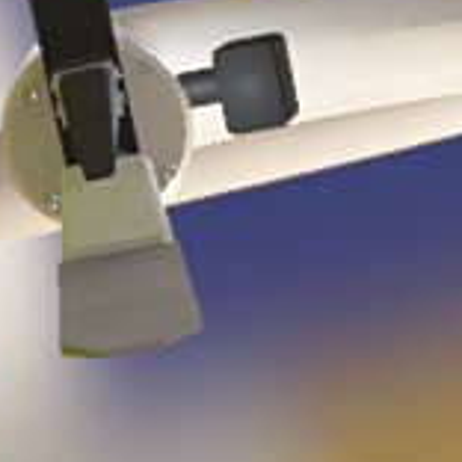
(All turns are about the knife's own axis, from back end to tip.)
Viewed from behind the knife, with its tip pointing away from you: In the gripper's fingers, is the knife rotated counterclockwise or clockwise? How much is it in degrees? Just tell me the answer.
Counterclockwise, 3°
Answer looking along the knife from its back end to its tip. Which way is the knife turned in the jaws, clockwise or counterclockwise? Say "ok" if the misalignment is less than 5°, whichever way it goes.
ok
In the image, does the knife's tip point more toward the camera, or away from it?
Toward
